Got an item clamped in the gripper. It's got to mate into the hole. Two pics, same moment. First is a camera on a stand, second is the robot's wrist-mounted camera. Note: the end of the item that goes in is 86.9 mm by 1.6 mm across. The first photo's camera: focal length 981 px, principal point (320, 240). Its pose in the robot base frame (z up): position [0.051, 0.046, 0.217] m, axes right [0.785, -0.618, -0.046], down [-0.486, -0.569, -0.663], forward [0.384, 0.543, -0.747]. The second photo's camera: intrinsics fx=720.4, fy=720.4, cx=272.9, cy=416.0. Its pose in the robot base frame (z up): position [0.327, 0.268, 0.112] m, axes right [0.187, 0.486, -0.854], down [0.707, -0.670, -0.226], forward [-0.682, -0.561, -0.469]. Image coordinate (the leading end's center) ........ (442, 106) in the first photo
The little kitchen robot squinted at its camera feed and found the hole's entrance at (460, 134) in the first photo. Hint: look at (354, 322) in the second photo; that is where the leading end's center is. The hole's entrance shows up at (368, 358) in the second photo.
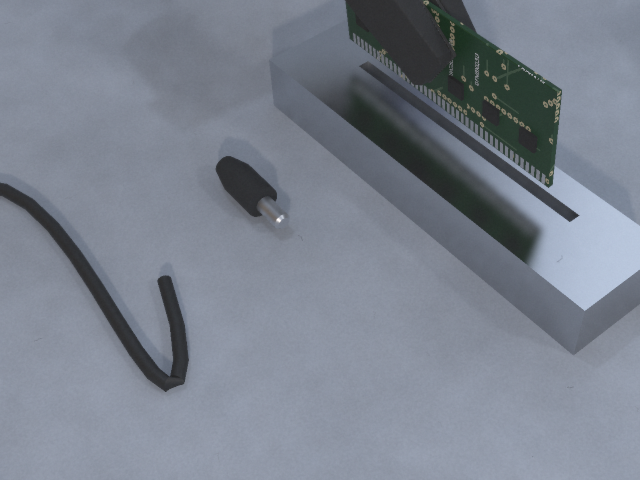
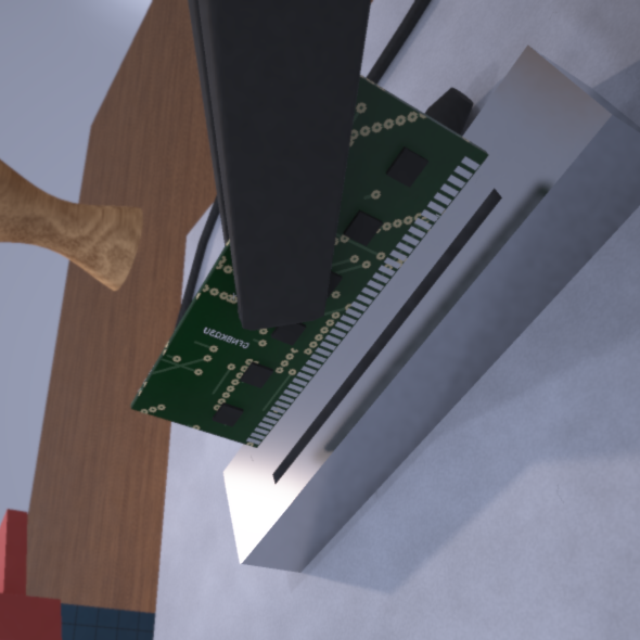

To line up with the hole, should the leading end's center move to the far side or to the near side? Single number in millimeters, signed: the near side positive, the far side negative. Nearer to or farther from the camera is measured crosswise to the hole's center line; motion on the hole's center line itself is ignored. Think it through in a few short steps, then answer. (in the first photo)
The first photo: leading end at (442, 106), hole at (460, 134)
The second photo: leading end at (354, 322), hole at (368, 358)
Let g be the gap along the axis, d the offset away from the first photo's camera, and s the offset to the right in the first photo
s ≈ -5.7 mm
In the first photo it looks 7.9 mm out along the axis: 0.74 g + 0.67 d + 0.01 s = 7.9
In the second photo it looks 5.5 mm out along the axis: 0.83 g - 0.54 d - 0.12 s = 5.5
Solving: g = 7.9 mm, d = 3.2 mm
So: 3.2
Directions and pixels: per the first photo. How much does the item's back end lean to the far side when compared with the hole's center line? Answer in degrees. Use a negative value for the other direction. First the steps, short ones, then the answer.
If it were straight, the item would be seen about 49° from end-on
It's seen about 47° from end-on
Its back end leans 49 - 47 = 2° to the near side, so its leading end points to the far side
So: -2
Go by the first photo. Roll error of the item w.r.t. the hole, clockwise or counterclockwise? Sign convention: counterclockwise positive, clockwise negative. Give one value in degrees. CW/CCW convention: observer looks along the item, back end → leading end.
-2
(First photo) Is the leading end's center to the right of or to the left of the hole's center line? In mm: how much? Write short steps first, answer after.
Leading end at (442, 106), hole at (460, 134)
Gap along the axis ≈ 7.9 mm
Pushed straight in, it lands at (441, 126)
Its miss has a component of 19.5 px left
Scale that way ≈ 3.4 px/mm
Offset = 19.5 / 3.4 = 5.7 mm
So: 5.7 mm left
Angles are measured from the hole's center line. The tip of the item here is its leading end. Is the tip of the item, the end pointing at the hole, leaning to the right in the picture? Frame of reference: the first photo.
Yes
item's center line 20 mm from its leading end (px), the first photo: (441, 52)
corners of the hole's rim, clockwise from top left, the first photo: (358, 66), (368, 61), (579, 215), (569, 222)
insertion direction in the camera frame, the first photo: [0.05, 0.66, 0.75]
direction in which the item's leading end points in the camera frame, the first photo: [0.11, 0.64, 0.76]
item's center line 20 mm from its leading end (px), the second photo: (276, 289)
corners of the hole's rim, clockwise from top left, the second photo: (494, 187), (502, 197), (275, 485), (272, 474)
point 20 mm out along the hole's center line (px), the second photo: (295, 333)
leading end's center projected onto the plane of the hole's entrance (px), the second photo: (382, 333)
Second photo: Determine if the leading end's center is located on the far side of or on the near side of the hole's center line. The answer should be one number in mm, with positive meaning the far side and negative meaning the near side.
-1.7
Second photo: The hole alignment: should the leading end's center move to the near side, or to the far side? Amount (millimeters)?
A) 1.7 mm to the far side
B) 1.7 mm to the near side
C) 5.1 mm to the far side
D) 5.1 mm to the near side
A
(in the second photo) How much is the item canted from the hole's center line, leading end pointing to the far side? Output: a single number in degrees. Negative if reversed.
-3
